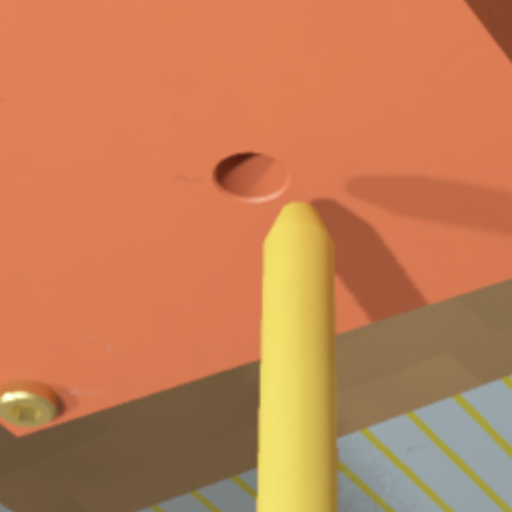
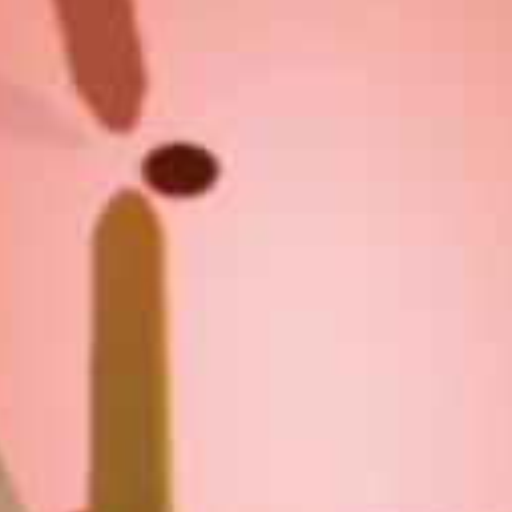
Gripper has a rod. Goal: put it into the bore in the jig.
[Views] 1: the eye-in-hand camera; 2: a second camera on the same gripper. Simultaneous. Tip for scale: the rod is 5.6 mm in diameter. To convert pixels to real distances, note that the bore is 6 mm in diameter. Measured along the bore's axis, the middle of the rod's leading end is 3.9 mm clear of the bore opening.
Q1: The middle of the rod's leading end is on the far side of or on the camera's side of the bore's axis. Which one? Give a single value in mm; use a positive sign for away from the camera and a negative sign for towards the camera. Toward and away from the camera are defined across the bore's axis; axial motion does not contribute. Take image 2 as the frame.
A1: -1
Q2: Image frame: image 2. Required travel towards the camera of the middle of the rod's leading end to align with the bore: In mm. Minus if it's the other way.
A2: -1
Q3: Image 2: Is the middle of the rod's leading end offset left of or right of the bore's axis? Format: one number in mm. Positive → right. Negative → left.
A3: -4
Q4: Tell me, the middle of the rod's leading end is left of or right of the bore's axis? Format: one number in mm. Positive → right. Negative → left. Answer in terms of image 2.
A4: -4
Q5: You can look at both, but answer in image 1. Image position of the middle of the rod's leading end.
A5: (299, 213)
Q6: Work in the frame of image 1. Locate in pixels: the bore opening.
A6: (250, 177)
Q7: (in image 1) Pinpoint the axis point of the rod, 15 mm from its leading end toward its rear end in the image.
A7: (298, 373)
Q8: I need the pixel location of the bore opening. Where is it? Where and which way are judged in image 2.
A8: (179, 171)
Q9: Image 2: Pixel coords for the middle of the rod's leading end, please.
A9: (128, 201)
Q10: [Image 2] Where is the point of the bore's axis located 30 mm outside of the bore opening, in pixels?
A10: (193, 508)
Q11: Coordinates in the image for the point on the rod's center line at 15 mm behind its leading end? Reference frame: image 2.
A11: (129, 360)
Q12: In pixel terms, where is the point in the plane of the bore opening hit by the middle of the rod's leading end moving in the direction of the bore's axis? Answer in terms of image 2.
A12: (128, 163)
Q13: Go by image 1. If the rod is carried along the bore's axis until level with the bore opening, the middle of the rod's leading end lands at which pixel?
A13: (299, 175)
